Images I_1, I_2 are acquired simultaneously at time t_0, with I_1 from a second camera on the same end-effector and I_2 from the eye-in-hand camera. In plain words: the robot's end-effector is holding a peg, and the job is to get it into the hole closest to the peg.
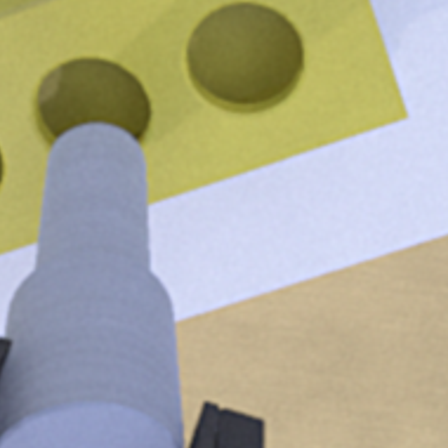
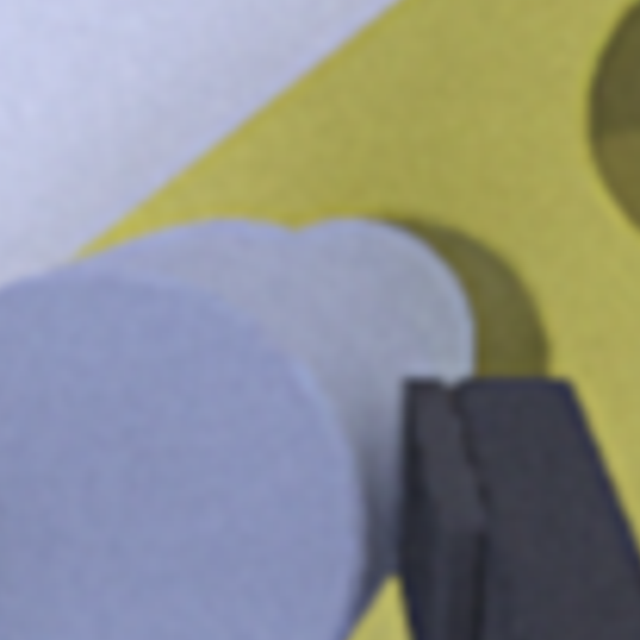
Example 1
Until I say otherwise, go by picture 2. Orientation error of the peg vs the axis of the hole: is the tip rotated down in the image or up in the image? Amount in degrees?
0 degrees
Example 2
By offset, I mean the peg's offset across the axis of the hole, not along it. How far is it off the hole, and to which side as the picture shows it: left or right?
3.8 mm to the left
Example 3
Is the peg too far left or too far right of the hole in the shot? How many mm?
Left, 3.8 mm
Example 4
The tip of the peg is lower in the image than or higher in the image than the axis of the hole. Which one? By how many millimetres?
3.7 mm higher
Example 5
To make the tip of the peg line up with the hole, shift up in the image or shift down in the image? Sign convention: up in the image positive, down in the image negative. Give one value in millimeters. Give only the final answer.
-3.7
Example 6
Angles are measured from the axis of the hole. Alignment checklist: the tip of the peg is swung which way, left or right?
right
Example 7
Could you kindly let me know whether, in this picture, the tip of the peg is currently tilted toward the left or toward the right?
The tip is tilted toward the right.
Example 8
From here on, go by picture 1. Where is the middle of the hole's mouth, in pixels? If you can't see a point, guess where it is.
(92, 114)
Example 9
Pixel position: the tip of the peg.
(96, 167)
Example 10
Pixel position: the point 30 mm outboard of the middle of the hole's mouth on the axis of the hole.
(72, 178)
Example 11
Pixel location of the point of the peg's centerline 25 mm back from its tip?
(94, 233)
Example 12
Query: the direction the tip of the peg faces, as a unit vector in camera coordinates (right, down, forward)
[-0.13, -0.44, 0.89]
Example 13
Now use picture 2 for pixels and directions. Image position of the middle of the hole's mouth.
(401, 370)
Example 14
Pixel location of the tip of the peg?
(349, 345)
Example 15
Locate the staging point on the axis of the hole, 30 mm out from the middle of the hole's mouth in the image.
(393, 416)
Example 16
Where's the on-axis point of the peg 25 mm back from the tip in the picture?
(298, 383)
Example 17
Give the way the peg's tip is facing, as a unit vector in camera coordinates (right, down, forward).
[0.24, -0.16, 0.96]
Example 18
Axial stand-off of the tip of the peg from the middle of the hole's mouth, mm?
15.9 mm
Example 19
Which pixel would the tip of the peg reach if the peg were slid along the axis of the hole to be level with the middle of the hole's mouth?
(356, 325)
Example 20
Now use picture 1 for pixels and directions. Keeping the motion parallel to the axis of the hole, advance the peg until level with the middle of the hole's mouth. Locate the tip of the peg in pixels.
(105, 134)
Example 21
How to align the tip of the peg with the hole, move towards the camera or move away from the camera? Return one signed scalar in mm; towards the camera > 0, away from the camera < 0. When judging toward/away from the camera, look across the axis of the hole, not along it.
3.7
